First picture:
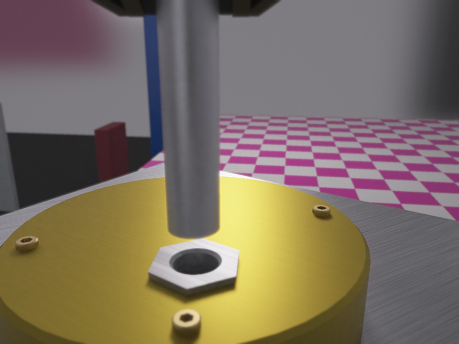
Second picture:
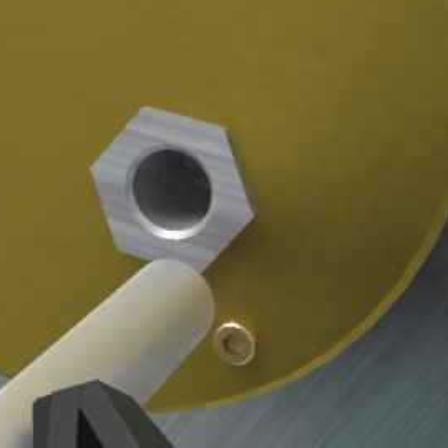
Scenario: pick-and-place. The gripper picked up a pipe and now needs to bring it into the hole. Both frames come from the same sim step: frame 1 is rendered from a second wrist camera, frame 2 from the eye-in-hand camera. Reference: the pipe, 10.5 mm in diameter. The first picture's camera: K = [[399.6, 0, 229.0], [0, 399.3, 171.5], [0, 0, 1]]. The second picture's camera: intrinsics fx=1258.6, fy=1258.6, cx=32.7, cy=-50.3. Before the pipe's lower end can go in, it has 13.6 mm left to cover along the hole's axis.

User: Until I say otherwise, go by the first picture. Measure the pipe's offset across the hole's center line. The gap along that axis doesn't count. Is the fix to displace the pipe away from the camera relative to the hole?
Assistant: Yes

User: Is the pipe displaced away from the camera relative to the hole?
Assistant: No
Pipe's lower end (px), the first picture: (194, 227)
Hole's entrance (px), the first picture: (195, 260)
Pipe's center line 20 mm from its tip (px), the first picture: (191, 128)
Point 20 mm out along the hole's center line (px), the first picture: (193, 180)
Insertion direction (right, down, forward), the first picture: [0.00, 0.95, 0.30]
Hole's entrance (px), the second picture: (169, 192)
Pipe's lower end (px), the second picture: (172, 302)
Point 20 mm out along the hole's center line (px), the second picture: (110, 235)
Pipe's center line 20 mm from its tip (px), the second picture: (108, 365)
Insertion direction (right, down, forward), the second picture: [0.44, -0.08, 0.90]
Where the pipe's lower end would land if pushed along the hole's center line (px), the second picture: (208, 267)
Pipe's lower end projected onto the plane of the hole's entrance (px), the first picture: (195, 286)

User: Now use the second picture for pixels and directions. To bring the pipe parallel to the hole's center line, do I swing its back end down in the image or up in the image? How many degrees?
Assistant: 0°
